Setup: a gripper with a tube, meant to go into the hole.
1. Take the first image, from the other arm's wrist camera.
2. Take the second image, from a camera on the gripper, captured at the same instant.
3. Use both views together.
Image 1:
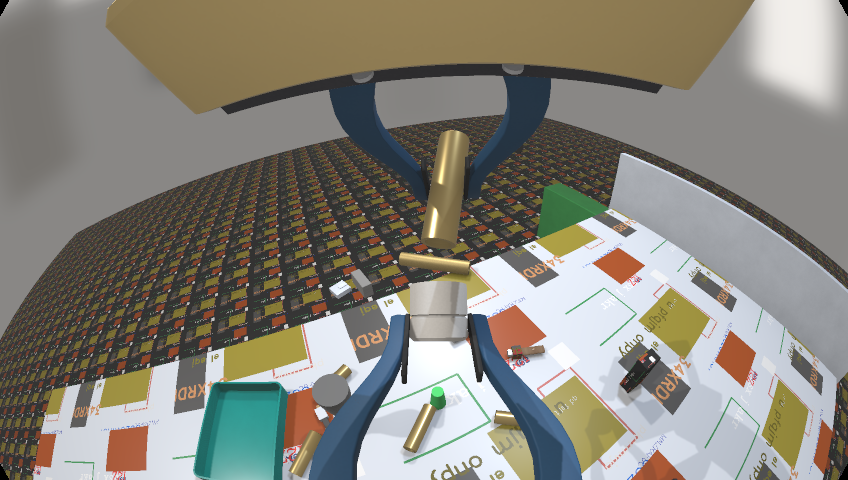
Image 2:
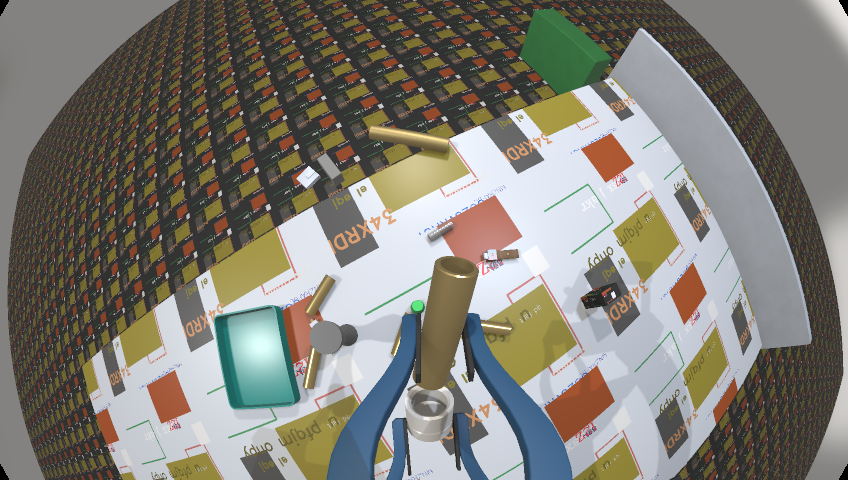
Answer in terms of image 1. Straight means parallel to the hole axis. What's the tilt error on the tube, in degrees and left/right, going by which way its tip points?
9.6° left
